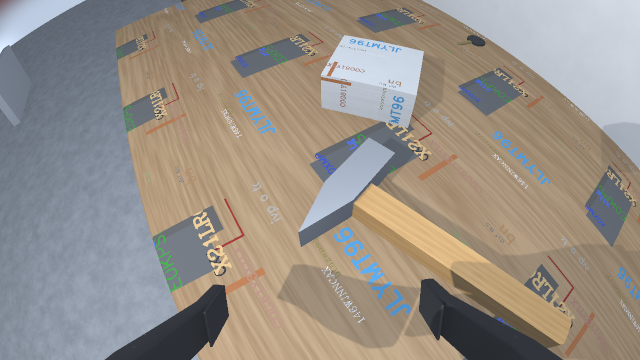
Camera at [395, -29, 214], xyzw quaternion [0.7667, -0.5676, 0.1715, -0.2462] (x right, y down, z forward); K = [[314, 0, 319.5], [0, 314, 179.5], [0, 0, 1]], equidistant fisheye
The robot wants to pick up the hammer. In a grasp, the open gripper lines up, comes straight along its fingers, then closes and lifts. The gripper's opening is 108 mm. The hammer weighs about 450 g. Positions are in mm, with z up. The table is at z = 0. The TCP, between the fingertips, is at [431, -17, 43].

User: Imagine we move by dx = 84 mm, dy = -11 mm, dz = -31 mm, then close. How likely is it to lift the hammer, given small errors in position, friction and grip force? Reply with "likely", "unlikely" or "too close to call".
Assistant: unlikely
